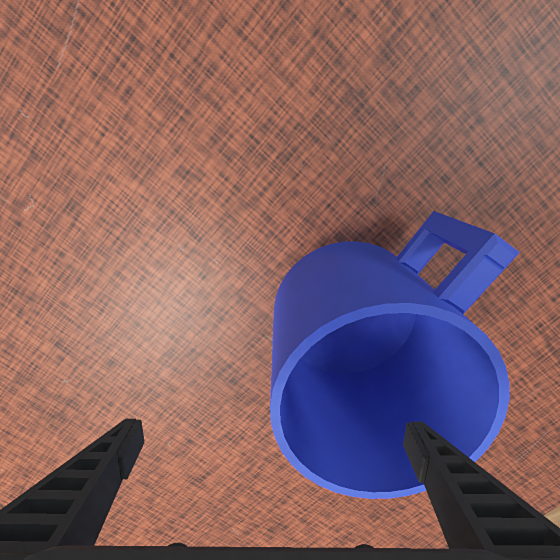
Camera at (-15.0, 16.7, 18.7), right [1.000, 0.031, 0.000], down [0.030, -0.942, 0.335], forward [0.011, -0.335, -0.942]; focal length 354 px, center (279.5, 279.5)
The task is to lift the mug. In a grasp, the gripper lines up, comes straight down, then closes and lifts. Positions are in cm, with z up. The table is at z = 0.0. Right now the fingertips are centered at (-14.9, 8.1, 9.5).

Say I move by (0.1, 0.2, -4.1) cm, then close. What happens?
It's held firmly, and lifts cleanly.

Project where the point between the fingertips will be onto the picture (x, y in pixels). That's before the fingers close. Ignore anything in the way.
(278, 358)

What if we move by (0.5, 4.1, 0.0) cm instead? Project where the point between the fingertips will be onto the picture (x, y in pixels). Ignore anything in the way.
(293, 317)

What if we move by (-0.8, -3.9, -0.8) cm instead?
(251, 495)

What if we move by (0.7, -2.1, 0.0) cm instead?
(291, 481)

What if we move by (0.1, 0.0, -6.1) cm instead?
(277, 339)

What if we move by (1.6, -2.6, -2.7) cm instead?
(310, 436)

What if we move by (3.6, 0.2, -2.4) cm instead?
(367, 383)

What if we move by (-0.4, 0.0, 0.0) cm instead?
(262, 431)

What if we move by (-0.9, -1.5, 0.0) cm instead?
(245, 467)
